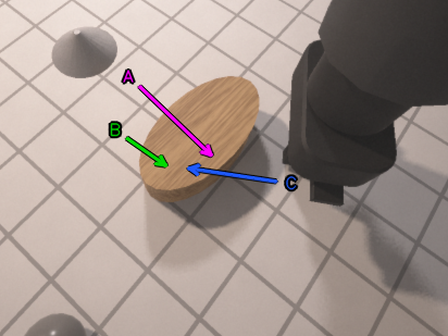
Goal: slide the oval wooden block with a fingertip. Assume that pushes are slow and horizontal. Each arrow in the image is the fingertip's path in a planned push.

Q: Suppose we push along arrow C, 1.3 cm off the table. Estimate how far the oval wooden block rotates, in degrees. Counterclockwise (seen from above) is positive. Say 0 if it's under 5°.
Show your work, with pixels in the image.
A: The push goes from (275, 181) to (189, 168).
In the image, it goes mostly left.
The center of mass is at (201, 138).
The push's line passes below the center of mass.
Pushing left, below the center of mass, turns it clockwise.
Answer: -30
